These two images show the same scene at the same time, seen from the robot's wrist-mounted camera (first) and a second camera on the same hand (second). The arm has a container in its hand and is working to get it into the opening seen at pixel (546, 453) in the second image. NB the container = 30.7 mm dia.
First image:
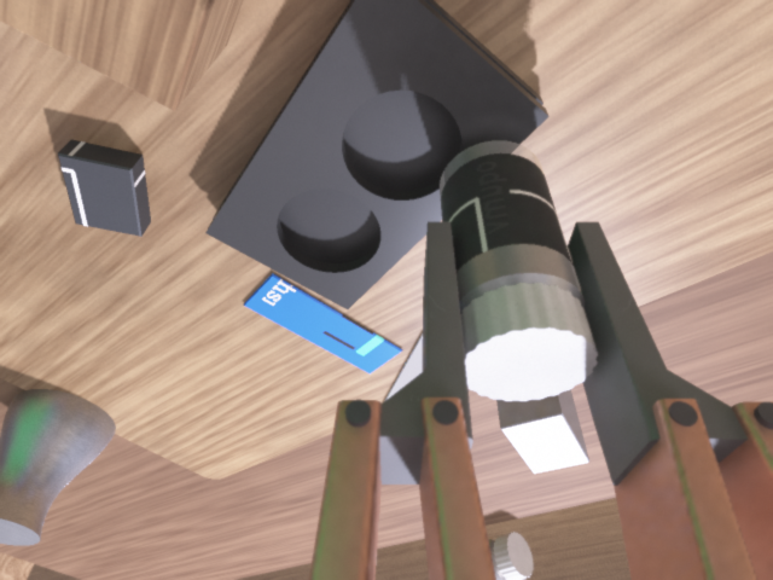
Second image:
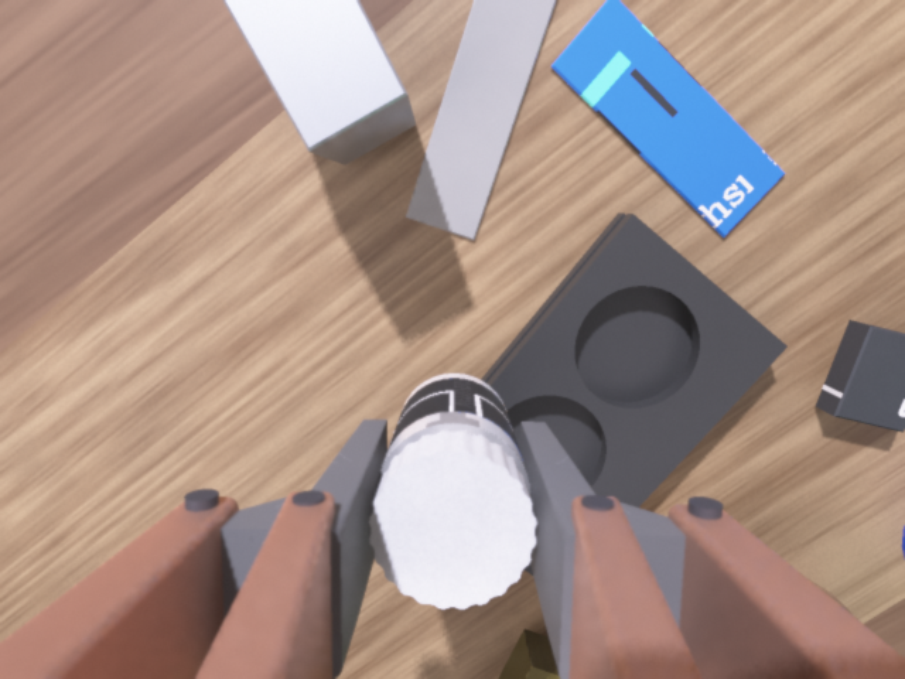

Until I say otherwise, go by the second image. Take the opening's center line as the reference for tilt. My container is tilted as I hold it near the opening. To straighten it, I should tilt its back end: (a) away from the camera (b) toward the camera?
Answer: a
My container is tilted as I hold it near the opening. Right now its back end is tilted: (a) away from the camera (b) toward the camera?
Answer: b
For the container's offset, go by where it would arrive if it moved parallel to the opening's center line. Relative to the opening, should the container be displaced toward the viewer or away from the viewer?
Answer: Away from the viewer
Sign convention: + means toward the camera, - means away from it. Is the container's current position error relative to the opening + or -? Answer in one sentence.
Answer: The error is +.
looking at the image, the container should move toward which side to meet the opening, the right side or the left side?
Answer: the right side
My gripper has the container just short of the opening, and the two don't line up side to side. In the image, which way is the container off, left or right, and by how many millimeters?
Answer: Left, 23.4 mm
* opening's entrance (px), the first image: (401,150)
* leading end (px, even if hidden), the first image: (489,181)
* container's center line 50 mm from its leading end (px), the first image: (515,310)
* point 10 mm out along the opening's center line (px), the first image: (400,167)
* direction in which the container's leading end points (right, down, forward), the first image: [0.01, -0.75, 0.66]
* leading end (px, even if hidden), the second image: (454,425)
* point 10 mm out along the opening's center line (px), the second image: (552,468)
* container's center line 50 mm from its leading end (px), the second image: (453,494)
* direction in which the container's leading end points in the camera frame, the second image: [0.01, -0.14, 0.99]
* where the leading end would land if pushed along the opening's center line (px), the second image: (454,423)
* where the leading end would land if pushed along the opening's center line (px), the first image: (489,178)
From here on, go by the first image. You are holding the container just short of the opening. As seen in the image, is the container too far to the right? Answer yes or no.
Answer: Yes
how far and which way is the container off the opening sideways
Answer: 25.3 mm right
